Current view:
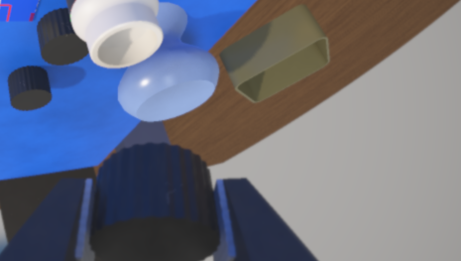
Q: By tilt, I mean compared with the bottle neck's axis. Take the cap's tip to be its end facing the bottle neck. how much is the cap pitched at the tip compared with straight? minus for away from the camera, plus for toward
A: -30°

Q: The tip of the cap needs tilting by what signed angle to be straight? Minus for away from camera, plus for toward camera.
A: +30°

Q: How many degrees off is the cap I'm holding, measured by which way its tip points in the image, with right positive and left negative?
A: 13°

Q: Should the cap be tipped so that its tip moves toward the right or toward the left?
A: Its tip should move toward the left.

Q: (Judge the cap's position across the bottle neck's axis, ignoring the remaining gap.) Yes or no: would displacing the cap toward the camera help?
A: No

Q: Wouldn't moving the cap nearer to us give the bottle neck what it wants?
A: No

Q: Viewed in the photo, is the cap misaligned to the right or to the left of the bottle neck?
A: Left

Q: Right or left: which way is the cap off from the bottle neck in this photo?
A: It's off to the left.

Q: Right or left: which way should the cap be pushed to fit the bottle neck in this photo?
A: It should be pushed to the right.
